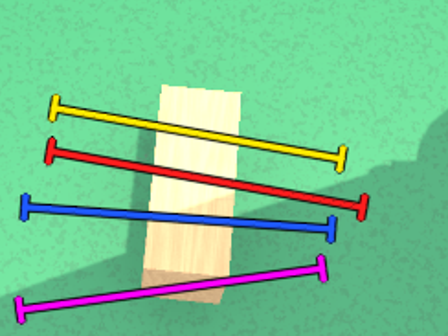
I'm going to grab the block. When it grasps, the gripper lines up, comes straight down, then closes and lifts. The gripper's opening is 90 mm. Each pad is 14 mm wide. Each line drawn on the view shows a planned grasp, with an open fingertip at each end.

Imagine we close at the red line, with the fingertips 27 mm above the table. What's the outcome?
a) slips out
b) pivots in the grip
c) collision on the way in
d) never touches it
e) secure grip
d
